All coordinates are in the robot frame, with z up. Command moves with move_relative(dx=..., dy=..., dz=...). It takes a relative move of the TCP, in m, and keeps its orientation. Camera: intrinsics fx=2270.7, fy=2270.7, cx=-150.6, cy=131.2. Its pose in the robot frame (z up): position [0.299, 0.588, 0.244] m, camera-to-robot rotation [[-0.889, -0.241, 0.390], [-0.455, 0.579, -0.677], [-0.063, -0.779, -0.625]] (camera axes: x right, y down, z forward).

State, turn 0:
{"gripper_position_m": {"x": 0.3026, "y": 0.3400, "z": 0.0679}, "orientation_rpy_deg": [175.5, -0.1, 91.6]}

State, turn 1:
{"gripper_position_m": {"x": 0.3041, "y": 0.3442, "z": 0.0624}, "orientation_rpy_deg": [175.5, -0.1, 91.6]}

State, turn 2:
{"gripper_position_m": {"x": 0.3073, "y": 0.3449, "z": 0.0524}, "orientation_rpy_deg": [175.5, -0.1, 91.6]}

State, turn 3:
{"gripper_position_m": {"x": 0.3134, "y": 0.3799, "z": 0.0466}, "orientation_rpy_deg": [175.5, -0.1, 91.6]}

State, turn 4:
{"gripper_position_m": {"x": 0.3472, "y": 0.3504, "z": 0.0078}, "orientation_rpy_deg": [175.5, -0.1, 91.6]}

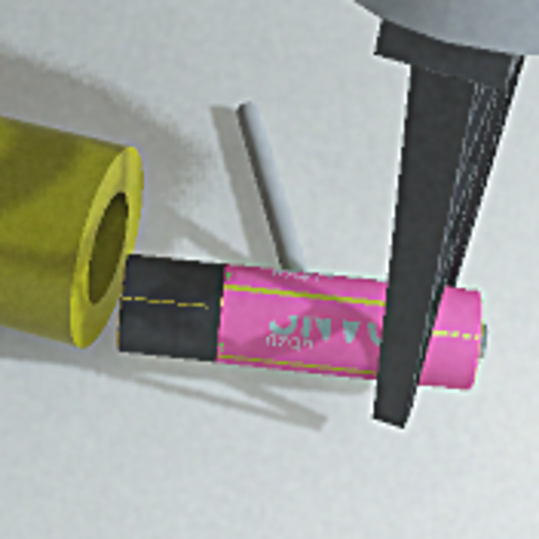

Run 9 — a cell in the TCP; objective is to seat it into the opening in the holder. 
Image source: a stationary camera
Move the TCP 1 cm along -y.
move_relative(dx=0.0000, dy=-0.0100, dz=0.0000)
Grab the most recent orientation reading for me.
[175.5, -0.1, 91.6]
